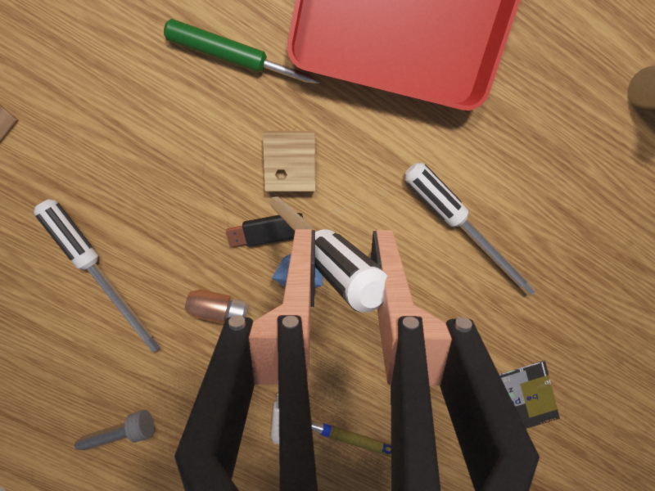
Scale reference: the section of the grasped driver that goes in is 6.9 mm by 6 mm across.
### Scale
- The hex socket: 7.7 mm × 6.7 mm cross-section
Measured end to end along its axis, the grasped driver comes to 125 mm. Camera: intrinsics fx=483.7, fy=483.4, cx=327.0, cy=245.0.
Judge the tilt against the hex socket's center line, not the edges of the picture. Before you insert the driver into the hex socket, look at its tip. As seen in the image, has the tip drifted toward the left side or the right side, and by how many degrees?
The left side, 20 degrees

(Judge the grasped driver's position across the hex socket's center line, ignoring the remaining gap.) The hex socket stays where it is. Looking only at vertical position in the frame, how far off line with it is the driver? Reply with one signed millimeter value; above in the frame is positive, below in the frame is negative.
-6.6 mm
